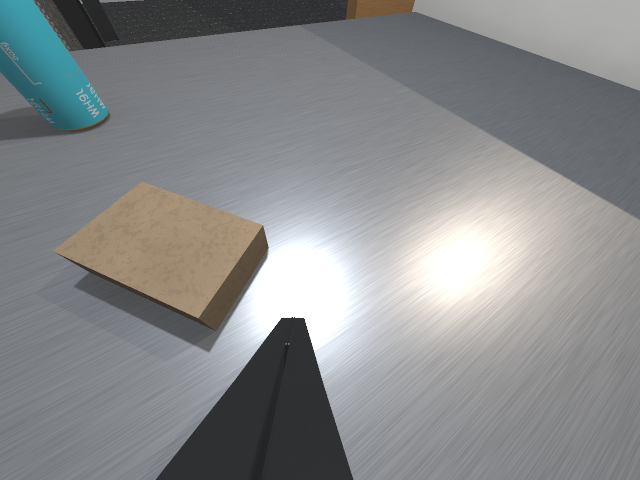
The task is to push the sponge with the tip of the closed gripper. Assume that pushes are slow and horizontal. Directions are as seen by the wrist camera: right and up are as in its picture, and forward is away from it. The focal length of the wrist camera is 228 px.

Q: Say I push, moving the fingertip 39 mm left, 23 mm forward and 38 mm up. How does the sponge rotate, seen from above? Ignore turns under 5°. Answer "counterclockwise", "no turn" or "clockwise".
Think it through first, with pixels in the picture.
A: The push goes from [292, 331] to [239, 262].
In the picture, it goes mostly up.
The center of mass is at [175, 249]. Projected to the push's height, it's at [180, 255].
The push's line passes right of the center of mass.
Pushing up, right of the center of mass, turns it counterclockwise.
Answer: counterclockwise
